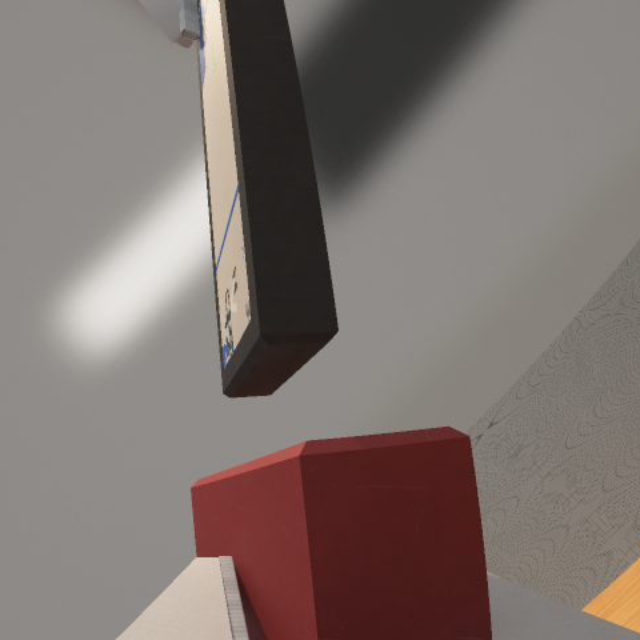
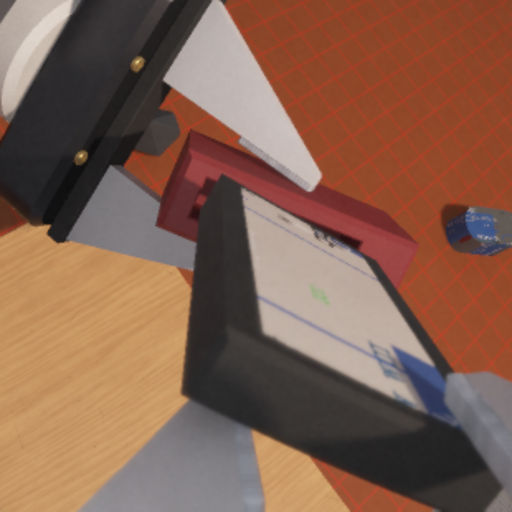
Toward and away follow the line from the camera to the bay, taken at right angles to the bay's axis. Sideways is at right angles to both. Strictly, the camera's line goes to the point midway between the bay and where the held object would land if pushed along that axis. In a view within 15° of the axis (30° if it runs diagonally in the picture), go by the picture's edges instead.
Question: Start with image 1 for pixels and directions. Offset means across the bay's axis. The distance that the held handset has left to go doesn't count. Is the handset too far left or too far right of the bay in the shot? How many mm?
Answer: Left, 3.1 mm

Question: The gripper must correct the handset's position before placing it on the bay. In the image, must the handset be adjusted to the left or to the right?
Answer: To the right

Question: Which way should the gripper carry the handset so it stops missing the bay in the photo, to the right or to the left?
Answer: It should carry it to the right.

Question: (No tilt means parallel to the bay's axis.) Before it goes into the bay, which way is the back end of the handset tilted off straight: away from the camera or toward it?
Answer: The back end is tilted 2° toward the camera.
